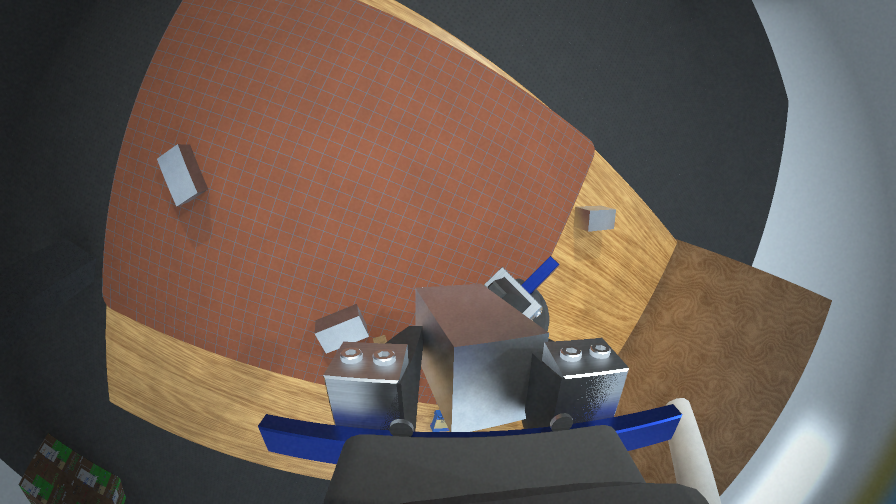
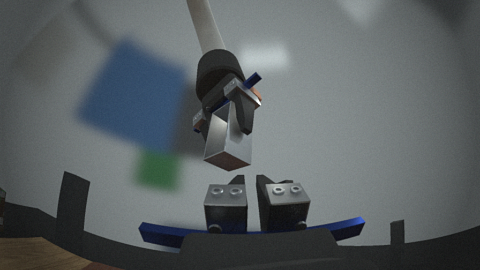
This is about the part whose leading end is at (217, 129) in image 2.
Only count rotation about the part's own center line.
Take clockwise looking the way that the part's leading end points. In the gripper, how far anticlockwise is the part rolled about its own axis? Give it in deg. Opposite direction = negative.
16
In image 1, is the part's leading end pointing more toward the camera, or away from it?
away
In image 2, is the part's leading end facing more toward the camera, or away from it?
toward
